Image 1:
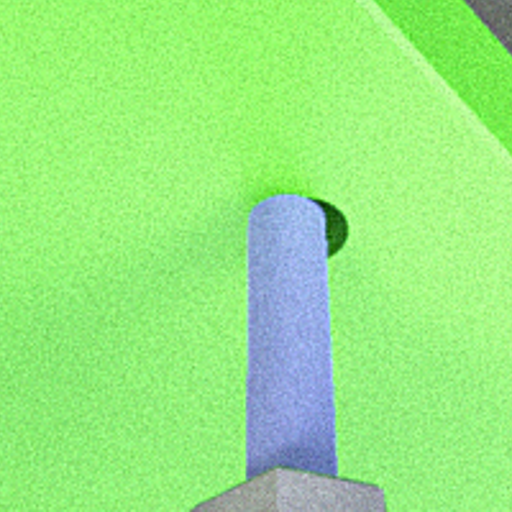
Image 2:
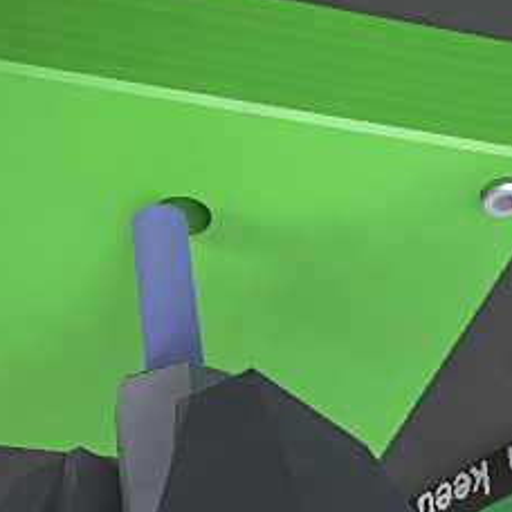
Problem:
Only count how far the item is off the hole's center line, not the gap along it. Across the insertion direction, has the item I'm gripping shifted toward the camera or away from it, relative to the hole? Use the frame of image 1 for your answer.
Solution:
It has shifted toward the camera.

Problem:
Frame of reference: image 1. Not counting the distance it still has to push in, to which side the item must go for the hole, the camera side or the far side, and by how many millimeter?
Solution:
To the far side, 2 mm.

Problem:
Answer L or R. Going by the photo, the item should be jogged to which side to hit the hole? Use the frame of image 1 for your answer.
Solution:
R

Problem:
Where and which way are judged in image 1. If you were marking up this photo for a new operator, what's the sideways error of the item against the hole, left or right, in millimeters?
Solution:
Left, 2 mm

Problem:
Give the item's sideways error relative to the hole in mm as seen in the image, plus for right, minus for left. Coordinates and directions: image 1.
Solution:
-2 mm

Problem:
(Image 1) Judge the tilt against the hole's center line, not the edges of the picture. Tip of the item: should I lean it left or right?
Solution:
Right.

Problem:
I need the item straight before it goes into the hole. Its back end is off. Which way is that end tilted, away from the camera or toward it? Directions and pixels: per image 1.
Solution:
Away from the camera.

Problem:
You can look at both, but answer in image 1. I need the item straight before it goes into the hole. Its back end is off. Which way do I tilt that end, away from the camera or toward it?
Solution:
Toward the camera.

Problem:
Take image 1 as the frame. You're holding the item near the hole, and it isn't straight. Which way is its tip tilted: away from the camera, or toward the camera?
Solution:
toward
